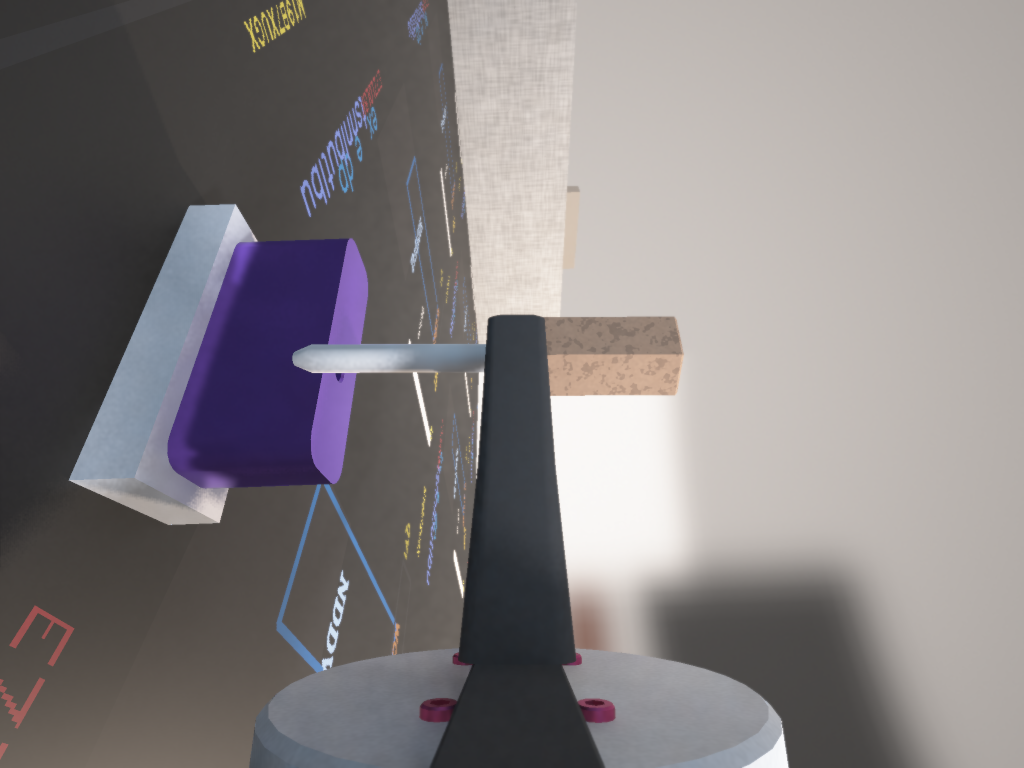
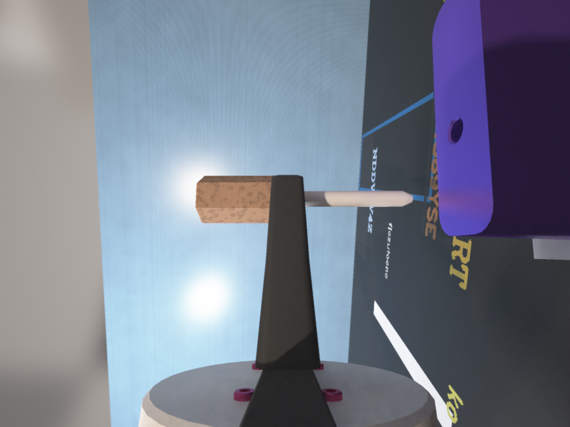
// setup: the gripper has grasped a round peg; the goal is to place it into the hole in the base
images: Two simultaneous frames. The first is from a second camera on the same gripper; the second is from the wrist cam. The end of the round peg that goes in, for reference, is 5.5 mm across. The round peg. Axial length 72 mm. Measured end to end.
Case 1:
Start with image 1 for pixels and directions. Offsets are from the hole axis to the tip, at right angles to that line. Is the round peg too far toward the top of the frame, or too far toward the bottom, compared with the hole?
Too far toward the top

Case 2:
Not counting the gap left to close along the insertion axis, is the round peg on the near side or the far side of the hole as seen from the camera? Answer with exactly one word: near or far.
near

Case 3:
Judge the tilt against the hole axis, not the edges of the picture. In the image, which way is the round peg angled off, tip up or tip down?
Tip up
